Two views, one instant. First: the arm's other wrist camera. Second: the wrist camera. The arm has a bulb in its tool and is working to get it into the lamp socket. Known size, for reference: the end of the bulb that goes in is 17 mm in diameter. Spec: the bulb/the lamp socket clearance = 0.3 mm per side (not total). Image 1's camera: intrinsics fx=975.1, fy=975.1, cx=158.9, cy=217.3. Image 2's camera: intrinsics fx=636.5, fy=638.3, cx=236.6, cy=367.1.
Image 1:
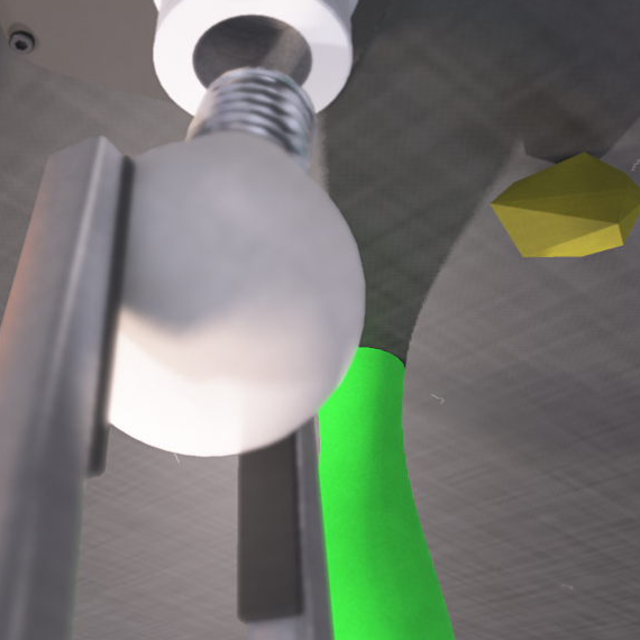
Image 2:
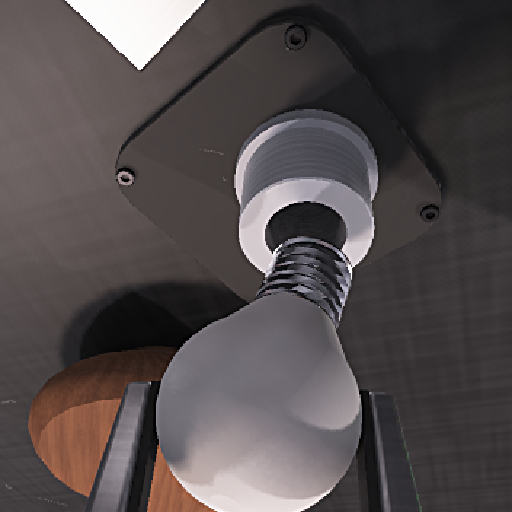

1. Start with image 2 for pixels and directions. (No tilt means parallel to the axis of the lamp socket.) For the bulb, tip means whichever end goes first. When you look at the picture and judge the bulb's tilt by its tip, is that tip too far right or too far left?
The tip is too far right.
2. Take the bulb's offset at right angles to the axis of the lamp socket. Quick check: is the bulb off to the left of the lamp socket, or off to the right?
It's off to the right.
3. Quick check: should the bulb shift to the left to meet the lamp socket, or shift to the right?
It should shift to the left.
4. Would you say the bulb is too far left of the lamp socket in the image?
No
